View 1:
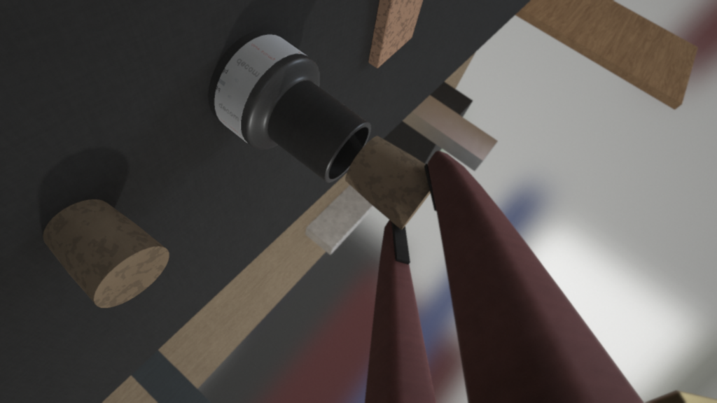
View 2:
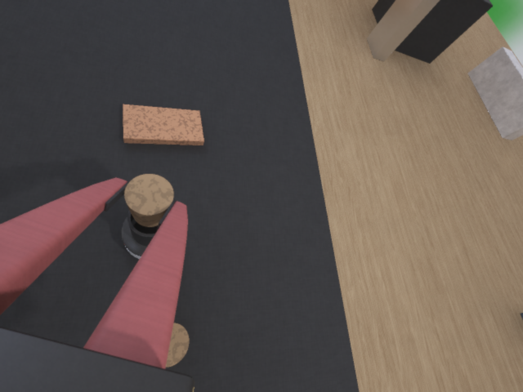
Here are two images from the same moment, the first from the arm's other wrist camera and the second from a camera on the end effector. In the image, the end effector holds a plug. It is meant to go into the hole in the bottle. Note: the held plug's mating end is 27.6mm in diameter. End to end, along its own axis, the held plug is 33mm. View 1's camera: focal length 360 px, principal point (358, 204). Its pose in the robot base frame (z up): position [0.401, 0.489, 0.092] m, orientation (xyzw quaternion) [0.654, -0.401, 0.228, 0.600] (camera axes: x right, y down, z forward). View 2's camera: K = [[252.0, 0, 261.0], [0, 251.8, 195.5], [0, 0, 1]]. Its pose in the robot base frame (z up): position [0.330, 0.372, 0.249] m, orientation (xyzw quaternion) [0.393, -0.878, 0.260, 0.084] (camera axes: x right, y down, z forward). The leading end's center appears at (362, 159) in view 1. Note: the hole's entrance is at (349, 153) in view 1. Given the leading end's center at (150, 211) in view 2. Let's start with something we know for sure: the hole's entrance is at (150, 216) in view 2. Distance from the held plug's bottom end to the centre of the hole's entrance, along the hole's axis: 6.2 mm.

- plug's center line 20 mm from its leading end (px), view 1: (398, 185)
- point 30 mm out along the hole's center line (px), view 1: (402, 193)
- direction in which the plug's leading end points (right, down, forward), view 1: [-0.78, -0.60, 0.17]
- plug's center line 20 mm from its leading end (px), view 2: (150, 201)
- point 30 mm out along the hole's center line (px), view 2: (149, 202)
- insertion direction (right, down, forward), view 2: [-0.35, 0.39, 0.85]
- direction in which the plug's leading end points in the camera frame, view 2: [-0.36, 0.40, 0.84]
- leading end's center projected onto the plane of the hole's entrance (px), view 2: (150, 214)
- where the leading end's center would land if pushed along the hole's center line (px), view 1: (351, 151)
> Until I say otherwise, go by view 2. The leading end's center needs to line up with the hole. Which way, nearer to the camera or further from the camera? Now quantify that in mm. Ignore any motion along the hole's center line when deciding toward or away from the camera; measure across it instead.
2 mm nearer
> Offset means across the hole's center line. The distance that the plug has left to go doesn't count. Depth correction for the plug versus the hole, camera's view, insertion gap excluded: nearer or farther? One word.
nearer
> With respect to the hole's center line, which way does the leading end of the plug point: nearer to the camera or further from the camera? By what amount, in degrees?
1 degree nearer
